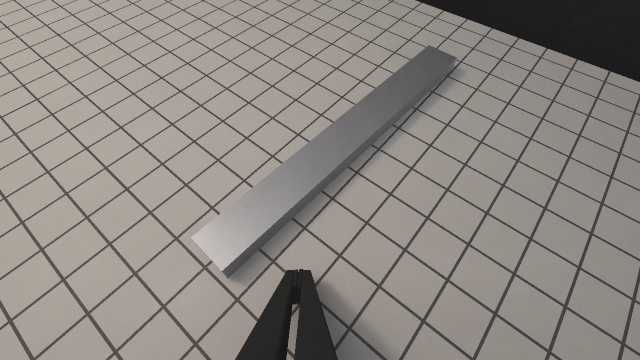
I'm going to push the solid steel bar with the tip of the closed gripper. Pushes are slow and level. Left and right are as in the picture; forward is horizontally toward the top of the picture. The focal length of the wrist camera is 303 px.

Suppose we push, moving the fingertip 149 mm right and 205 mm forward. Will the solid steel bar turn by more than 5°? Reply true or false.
false

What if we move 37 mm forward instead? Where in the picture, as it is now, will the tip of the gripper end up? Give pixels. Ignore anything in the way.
[301, 215]

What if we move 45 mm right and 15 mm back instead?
[387, 307]
